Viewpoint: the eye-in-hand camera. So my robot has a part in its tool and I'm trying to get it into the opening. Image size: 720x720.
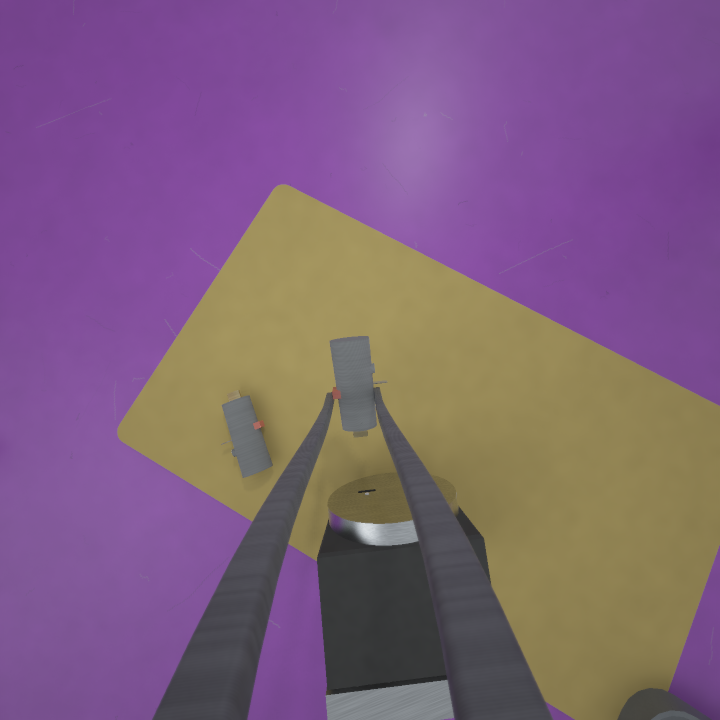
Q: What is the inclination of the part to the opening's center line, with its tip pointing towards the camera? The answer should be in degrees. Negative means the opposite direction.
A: -21

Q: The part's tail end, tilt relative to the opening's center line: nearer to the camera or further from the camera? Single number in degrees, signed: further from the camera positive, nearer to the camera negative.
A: -21

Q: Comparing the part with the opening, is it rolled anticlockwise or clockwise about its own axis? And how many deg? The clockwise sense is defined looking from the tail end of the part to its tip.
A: Can't tell exactly from this view: somewhere between 5 degrees clockwise and 27 degrees anticlockwise. I'd look again from closer, or from another side.

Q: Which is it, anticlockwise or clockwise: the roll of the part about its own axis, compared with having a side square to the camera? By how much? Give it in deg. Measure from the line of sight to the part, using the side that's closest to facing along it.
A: Hard to tell from this view: somewhere between 13 degrees clockwise and 18 degrees anticlockwise. A closer look or another angle would help.

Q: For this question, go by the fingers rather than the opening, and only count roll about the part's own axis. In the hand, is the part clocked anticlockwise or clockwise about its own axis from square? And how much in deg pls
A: Unclear from this view: somewhere between 13 degrees clockwise and 19 degrees anticlockwise. I'd look again from closer, or from another side.

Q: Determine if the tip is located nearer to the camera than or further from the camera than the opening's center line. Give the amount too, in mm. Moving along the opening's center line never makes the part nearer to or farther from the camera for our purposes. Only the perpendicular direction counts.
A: 0.5 mm further

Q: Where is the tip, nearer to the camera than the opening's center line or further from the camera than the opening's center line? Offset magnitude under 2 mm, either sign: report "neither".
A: neither
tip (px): [360, 436]
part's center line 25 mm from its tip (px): [355, 391]
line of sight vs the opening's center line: 71 degrees
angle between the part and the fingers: 90 degrees
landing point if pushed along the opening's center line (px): [366, 490]
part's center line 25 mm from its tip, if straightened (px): [355, 387]
